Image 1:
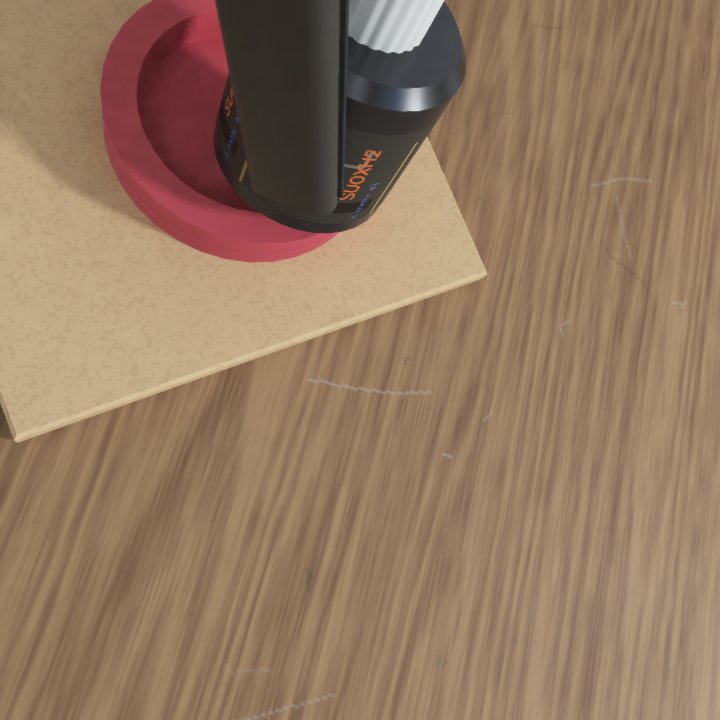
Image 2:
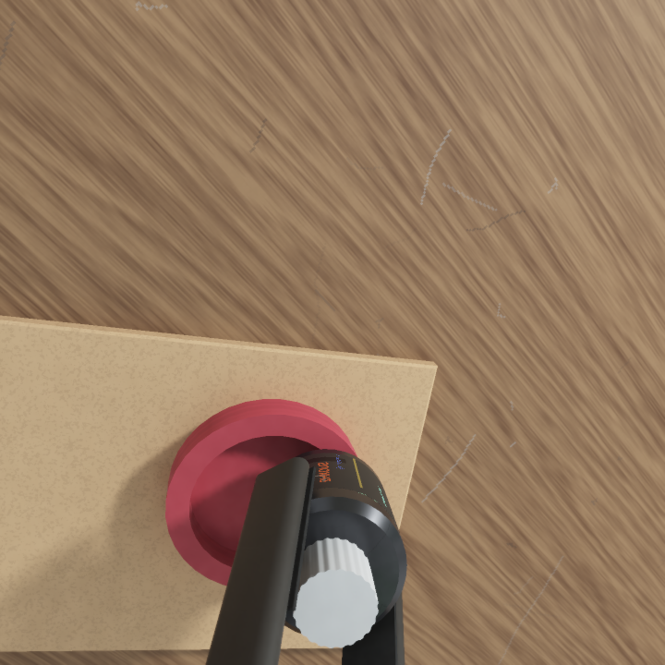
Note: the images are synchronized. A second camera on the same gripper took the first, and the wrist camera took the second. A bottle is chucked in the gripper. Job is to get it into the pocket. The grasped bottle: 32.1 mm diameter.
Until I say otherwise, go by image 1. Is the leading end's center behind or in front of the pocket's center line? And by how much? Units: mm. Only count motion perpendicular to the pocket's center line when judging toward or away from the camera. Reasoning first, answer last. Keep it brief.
Image 1: leading end at [300, 164], pocket at [253, 108]
Image 2: leading end at [324, 505], pocket at [269, 506]
Let g be the gap along the axis, d the offset away from image 1's camera, and s the offset to the right in image 1
s ≈ 11.3 mm
In image 1 it looks -6.0 mm out along the axis: 0.57 g + 0.82 d - 0.06 s = -6.0
In image 2 it looks 2.4 mm out along the axis: 0.56 g - 0.69 d - 0.46 s = 2.4
Solving: g = 3.0 mm, d = -8.6 mm
=> 8.6 mm in front

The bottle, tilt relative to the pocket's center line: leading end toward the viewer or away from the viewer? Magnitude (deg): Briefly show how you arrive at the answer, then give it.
Leading end at [300, 164]
30 mm back along its center line: [363, 26]
If it were straight, that would be at [352, 57]
The difference has a component of 35.9 px away from the viewer
At about 5.8 px/mm, that's 35.9 / 5.8 = 6.2 mm
Its rear end leans asin(6.2 / 30) = 12° that way, so its leading end points toward the viewer
=> 12° toward

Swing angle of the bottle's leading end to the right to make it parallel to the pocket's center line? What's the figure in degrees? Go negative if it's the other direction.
0
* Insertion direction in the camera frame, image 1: [-0.32, 0.21, 0.92]
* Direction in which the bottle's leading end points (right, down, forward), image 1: [-0.38, 0.40, 0.84]
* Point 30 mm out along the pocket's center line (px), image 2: [281, 586]
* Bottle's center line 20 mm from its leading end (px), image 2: [328, 543]
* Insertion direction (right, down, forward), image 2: [-0.19, -0.30, 0.94]
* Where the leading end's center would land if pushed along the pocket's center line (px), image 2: [322, 498]
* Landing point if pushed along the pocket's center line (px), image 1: [296, 172]

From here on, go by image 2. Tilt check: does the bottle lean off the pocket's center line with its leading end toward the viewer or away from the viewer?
Away

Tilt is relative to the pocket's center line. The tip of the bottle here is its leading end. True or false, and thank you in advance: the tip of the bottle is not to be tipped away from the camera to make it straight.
True
